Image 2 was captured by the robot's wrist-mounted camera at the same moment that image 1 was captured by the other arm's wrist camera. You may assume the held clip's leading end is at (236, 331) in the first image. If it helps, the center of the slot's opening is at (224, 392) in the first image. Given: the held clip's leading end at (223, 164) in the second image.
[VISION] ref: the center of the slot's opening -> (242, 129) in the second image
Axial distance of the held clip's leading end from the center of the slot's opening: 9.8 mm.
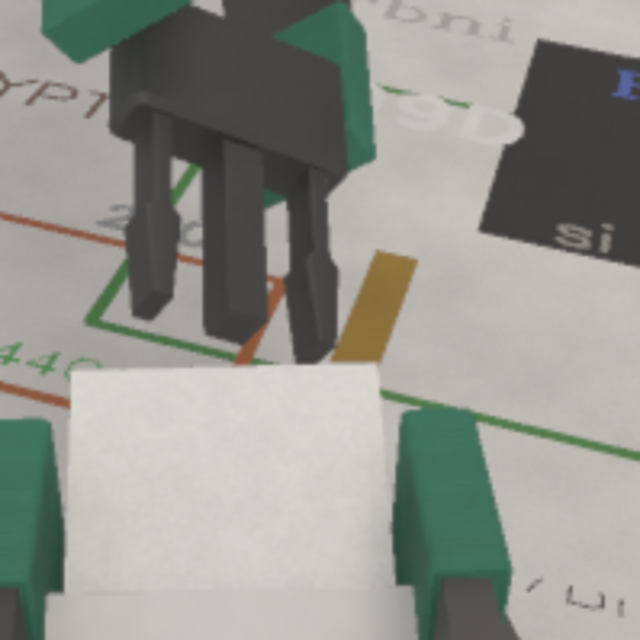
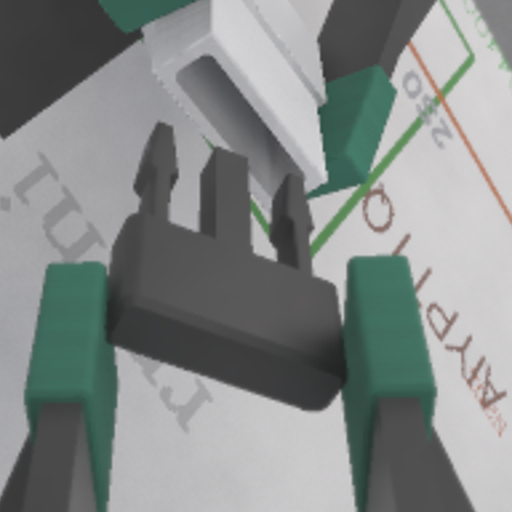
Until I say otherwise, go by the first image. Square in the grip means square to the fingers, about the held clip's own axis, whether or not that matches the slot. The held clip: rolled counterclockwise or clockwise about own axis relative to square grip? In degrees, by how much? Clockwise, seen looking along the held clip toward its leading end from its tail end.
26 deg clockwise
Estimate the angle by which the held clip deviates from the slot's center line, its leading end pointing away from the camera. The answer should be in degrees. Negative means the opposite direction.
0
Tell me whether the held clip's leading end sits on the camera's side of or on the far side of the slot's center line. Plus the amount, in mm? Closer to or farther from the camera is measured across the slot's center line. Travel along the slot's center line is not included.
2.7 mm to the far side
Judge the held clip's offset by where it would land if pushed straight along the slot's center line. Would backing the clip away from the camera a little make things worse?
Yes
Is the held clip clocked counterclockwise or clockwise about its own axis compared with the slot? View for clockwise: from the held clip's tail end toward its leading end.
Counterclockwise
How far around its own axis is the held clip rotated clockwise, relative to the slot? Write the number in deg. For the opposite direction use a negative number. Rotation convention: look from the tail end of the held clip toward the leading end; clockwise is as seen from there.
-30
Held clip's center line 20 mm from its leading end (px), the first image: (232, 194)
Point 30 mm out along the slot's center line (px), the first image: (220, 179)
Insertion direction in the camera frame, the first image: [0.01, 0.90, -0.44]
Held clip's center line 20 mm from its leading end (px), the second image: (225, 242)
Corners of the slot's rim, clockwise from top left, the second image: (171, 75), (208, 50), (309, 179), (273, 201)
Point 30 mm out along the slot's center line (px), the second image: (247, 240)
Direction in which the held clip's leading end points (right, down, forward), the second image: [0.02, -0.65, 0.76]
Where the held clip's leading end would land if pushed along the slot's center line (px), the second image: (223, 131)
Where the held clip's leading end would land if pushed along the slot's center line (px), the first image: (238, 404)
